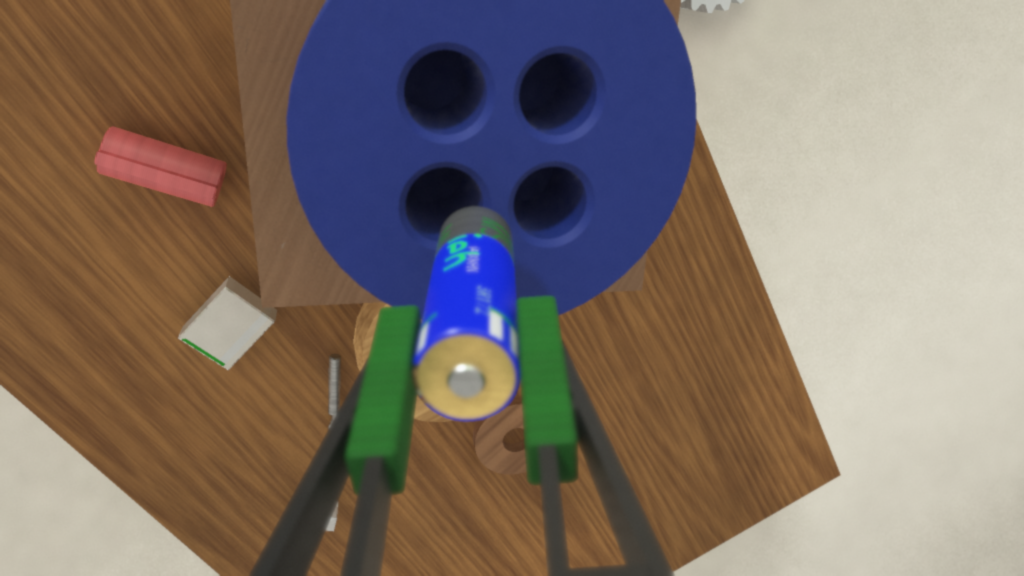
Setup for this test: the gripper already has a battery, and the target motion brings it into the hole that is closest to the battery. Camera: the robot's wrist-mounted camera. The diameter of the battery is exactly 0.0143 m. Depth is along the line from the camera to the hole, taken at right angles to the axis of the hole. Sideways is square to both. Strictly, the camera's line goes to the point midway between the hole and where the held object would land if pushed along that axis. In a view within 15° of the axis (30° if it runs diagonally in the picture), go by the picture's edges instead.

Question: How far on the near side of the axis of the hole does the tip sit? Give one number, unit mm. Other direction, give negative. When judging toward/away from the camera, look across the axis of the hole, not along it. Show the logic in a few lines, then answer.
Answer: Tip at (475, 240), hole at (445, 207)
Gap along the axis ≈ 7.9 mm
Pushed straight in, it lands at (469, 227)
Its miss has a component of 27.9 px to the far side
Scale that way ≈ 4.65 px/mm
Offset = 27.9 / 4.65 = 6.0 mm
Answer: -6.0
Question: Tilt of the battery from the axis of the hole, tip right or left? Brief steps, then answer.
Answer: Tip at (475, 240)
50 mm back along its center line: (466, 378)
If it were straight, that would be at (538, 371)
The difference has a component of 68.1 px left
At about 7.59 px/mm, that's 68.1 / 7.59 = 9.0 mm
Its rear end leans asin(9.0 / 50) = 10° that way, so its tip points right
Answer: right
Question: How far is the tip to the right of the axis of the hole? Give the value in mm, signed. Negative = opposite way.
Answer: +2.8
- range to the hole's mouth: 14.4 cm
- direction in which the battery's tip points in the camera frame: [-0.02, -0.42, 0.91]
